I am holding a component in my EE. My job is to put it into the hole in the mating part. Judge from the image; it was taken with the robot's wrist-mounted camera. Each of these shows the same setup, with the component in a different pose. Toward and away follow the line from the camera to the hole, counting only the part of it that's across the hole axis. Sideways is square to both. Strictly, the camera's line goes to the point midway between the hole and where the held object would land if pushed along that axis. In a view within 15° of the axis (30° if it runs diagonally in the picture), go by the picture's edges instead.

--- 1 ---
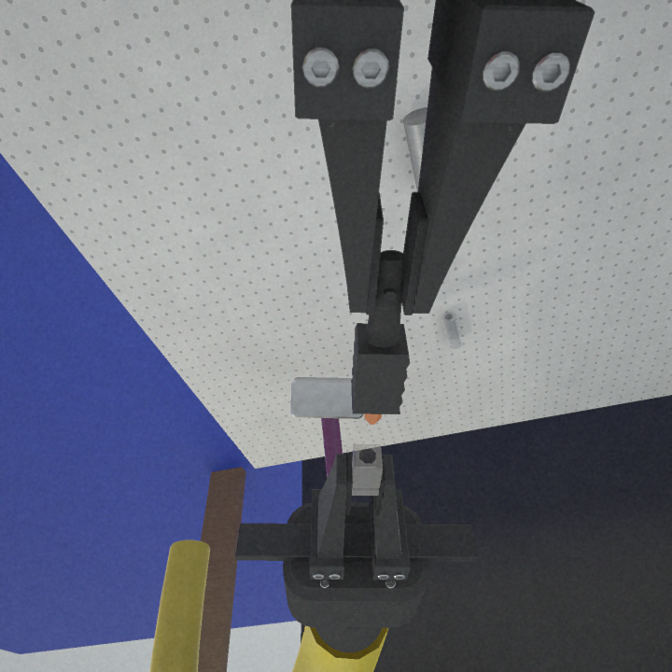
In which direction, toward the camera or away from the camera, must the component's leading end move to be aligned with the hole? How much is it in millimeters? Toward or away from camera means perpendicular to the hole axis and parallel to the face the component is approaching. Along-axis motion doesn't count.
0.0 mm
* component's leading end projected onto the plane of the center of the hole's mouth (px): (367, 455)
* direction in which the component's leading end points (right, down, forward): [-0.02, 0.73, 0.69]

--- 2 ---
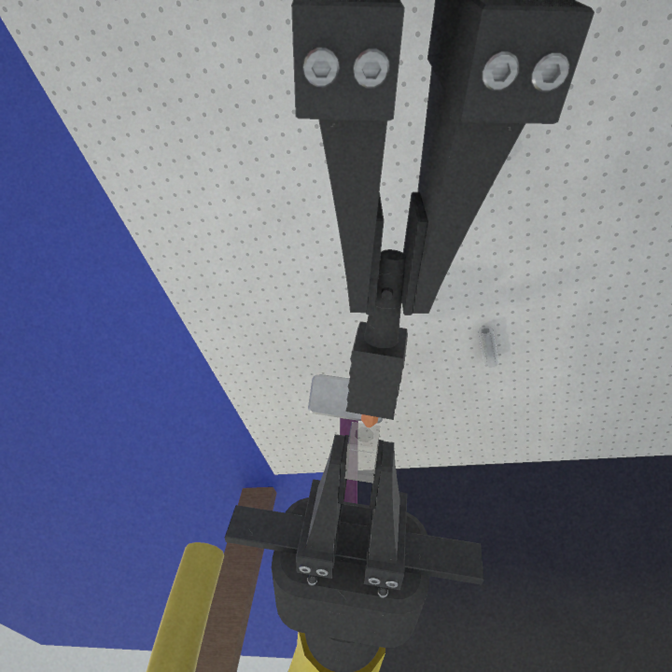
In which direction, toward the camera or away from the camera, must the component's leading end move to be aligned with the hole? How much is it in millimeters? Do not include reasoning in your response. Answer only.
0.0 mm
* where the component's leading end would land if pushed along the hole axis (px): (367, 435)
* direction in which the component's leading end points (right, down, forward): [-0.04, 0.74, 0.67]

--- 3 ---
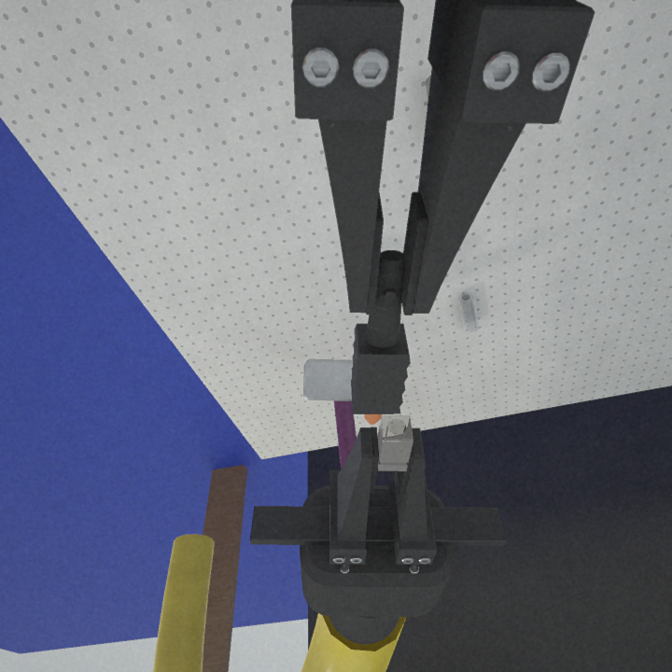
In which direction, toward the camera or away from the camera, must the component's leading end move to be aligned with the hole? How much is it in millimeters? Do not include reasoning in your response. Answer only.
away, 2.0 mm
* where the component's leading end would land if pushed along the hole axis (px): (371, 426)
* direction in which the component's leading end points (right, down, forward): [-0.02, 0.73, 0.69]

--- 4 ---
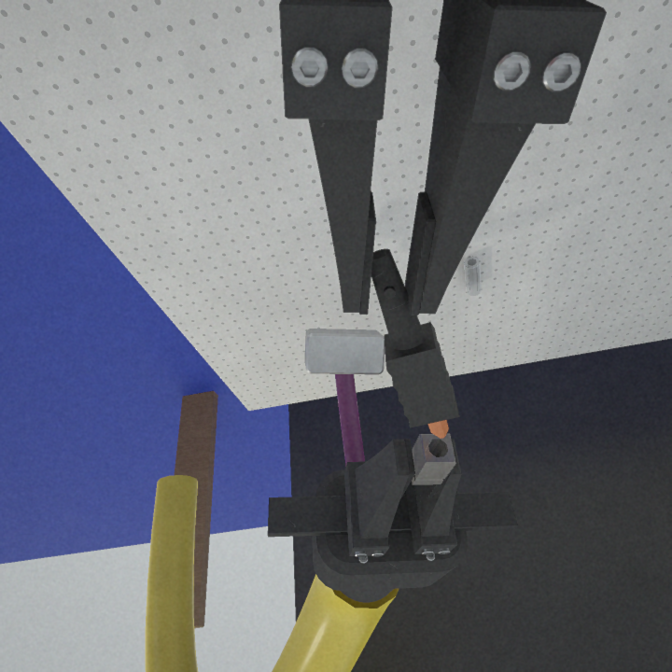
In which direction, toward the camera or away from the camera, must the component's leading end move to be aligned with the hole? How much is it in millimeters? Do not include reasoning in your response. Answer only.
toward, 1.5 mm
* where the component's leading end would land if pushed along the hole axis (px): (437, 443)
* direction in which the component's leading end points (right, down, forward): [0.35, 0.78, 0.52]
